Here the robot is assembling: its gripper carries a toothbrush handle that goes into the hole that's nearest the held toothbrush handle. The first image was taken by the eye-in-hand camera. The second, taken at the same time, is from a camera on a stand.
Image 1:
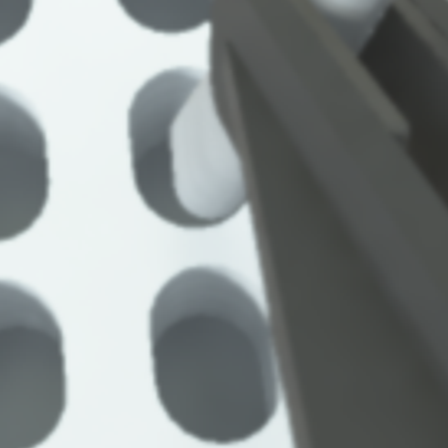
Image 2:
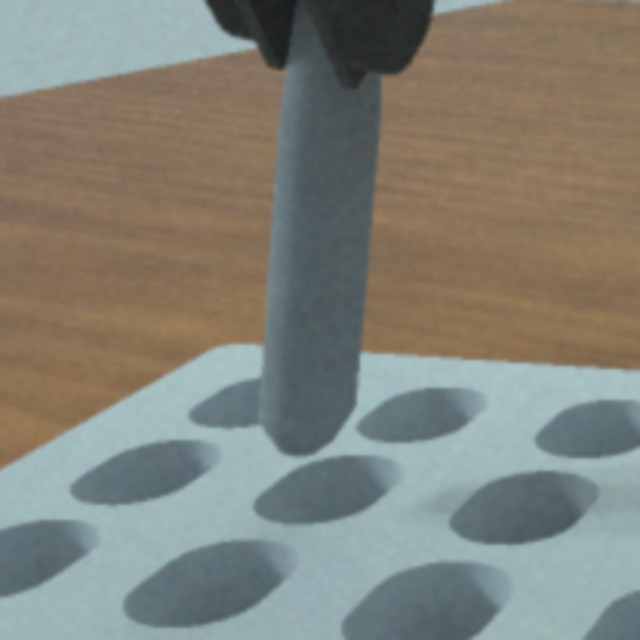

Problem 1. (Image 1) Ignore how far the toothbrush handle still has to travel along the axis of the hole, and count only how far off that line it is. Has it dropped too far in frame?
Yes

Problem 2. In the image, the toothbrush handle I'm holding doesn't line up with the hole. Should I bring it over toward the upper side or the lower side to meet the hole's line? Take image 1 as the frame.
upper

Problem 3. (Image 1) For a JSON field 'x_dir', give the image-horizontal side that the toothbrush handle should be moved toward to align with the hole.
left

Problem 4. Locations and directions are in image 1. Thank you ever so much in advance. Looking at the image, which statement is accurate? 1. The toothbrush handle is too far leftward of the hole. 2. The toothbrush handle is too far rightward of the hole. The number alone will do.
2

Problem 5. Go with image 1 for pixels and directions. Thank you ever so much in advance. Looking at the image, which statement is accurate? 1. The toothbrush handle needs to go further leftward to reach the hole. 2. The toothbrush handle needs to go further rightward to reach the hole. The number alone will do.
1

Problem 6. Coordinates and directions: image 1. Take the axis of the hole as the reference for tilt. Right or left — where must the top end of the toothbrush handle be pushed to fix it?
It must be pushed to the left.

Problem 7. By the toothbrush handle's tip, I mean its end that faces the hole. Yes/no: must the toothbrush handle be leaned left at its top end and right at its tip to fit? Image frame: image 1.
yes

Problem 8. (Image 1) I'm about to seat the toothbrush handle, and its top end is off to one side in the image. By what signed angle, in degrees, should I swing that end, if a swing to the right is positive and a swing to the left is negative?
-11°
